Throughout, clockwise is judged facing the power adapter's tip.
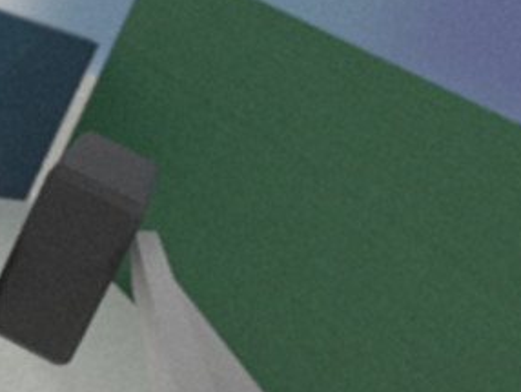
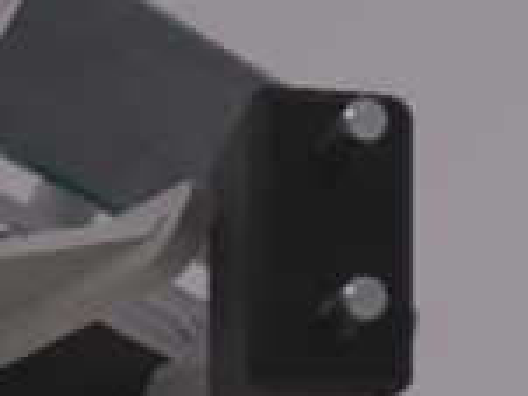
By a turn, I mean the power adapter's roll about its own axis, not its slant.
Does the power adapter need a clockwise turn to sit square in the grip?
Yes
